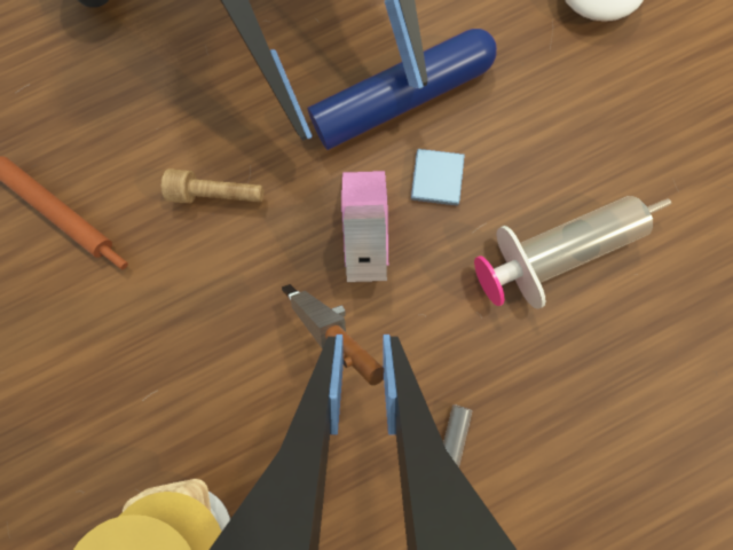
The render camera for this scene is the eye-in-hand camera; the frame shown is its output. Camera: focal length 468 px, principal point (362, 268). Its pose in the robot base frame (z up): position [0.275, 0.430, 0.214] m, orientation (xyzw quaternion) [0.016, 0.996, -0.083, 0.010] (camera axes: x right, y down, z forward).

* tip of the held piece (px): (286, 287)
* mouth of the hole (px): (364, 260)
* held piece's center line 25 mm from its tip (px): (313, 313)
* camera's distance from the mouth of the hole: 19.3 cm
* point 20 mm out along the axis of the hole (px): (364, 279)
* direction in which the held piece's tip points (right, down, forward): [-0.54, -0.37, 0.76]
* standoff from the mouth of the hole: 1.3 mm
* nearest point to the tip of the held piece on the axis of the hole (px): (364, 261)
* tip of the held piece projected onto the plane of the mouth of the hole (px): (286, 285)
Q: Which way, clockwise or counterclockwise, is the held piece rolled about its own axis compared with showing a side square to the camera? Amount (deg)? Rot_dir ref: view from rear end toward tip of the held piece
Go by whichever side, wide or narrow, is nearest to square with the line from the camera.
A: Hard to tell from this view: somewhere between 51° clockwise and 22° clockwise. A closer look or another angle would help.
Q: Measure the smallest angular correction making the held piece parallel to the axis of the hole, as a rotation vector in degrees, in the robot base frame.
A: [5, 28, -17]
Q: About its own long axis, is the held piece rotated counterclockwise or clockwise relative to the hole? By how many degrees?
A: Hard to tell from this view: somewhere between 15° clockwise and 15° counterclockwise. A closer look or another angle would help.
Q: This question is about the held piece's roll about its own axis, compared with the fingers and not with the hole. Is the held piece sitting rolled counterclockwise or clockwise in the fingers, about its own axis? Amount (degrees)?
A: Hard to tell from this view: probably between 13° clockwise and 16° counterclockwise. A closer look or another angle would help.
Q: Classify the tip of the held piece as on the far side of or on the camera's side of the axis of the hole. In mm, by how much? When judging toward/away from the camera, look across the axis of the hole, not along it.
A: 18.5 mm to the far side
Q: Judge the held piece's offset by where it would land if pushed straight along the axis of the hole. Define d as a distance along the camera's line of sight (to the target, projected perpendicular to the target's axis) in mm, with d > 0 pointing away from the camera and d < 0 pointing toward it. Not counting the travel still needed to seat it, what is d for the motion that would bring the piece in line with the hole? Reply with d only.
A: -18.5
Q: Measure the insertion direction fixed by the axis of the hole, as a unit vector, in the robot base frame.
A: [0.00, -0.52, -0.85]
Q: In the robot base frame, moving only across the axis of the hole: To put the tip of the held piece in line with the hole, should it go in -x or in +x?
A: -x
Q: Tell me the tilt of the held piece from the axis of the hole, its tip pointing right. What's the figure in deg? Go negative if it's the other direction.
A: -33
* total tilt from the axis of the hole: 33°
